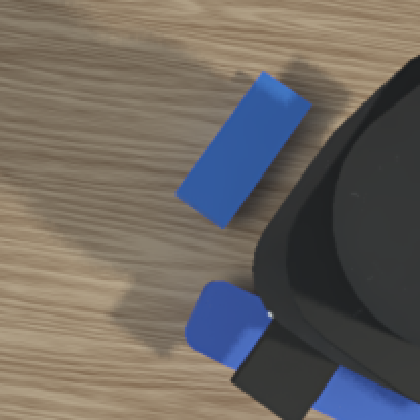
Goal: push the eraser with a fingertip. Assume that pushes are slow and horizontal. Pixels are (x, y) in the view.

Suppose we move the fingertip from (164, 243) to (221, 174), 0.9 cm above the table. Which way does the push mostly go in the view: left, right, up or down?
up

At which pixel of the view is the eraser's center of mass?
(242, 151)

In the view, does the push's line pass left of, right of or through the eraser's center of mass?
Through it

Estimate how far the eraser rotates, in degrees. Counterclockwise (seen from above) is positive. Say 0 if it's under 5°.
0
